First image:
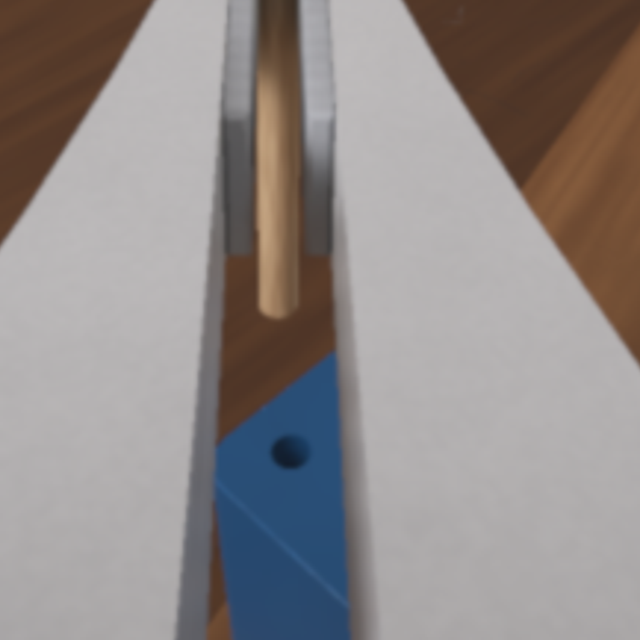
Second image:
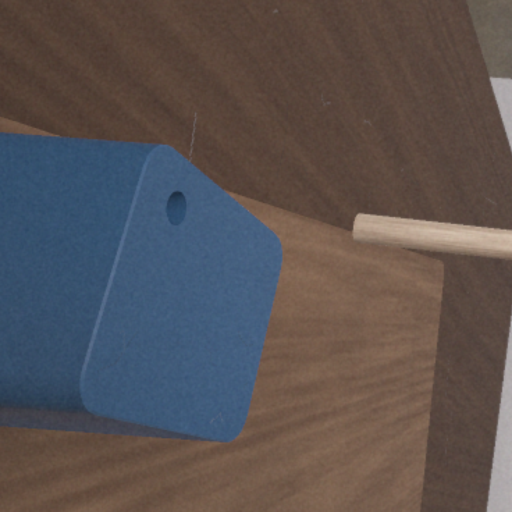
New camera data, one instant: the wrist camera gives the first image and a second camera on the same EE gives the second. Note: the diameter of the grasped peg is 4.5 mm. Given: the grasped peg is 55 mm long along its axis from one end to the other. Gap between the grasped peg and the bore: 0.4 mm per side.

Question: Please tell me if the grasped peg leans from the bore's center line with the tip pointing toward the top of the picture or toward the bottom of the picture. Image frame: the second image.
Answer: Up
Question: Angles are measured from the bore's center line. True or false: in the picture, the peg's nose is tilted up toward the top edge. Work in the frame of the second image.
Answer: True
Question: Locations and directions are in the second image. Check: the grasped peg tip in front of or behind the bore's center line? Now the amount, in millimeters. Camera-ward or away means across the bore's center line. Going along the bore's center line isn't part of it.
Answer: 2 mm in front
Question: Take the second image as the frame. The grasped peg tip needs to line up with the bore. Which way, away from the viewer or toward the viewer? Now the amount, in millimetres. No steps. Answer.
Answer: 2 mm away
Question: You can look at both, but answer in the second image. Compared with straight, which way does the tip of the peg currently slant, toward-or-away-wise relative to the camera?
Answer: Toward the camera
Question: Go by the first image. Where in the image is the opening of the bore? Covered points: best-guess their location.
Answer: (290, 451)
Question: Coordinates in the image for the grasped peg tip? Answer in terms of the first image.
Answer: (278, 303)
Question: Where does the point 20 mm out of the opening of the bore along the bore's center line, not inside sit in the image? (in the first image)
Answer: (282, 342)
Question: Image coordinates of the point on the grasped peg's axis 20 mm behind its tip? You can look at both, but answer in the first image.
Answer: (278, 167)
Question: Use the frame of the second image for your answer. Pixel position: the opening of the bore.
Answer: (176, 208)
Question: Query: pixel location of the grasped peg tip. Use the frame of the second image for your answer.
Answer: (357, 228)
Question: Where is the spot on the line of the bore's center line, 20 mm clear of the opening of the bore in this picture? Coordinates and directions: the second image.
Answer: (307, 218)
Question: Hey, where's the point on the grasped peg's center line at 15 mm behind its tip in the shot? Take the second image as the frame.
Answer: (457, 239)
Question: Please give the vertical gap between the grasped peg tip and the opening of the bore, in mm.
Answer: 28
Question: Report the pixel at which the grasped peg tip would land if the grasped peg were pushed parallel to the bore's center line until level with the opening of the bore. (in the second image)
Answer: (169, 213)
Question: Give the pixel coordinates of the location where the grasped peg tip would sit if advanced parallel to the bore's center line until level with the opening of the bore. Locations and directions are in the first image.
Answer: (291, 465)
